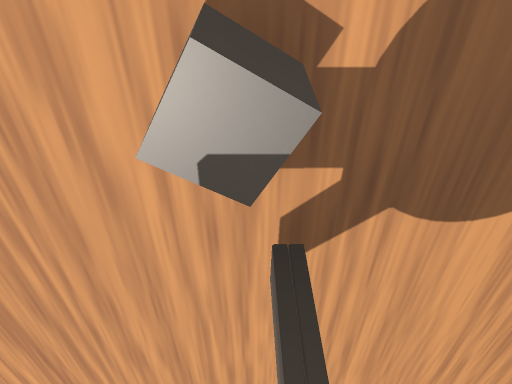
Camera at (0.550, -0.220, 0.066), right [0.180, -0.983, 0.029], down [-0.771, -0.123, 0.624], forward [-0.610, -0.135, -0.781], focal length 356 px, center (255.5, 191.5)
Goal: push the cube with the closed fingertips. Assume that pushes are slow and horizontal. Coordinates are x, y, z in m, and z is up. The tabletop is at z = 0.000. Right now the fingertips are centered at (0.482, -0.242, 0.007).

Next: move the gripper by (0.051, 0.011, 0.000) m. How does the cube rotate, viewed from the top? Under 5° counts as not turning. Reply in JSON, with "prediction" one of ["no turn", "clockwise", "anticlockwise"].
{"prediction": "anticlockwise"}
